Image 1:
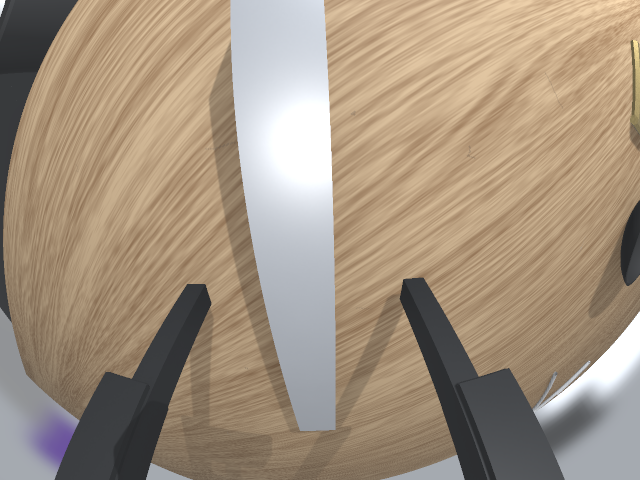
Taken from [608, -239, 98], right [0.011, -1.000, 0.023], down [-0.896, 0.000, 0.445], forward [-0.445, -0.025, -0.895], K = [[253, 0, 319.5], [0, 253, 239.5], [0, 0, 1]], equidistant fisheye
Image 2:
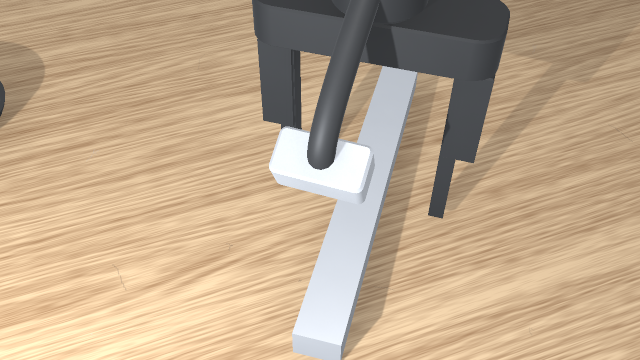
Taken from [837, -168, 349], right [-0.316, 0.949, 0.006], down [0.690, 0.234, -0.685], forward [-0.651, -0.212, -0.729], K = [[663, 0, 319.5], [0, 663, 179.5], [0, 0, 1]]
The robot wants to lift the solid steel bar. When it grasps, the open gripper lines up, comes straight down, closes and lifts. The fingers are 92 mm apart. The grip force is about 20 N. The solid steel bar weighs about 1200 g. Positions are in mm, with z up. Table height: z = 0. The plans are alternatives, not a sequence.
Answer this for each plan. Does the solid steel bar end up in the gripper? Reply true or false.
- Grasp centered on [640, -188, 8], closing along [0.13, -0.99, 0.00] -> false
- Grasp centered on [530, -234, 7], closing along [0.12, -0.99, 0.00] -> true
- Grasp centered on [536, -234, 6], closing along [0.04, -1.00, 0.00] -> true
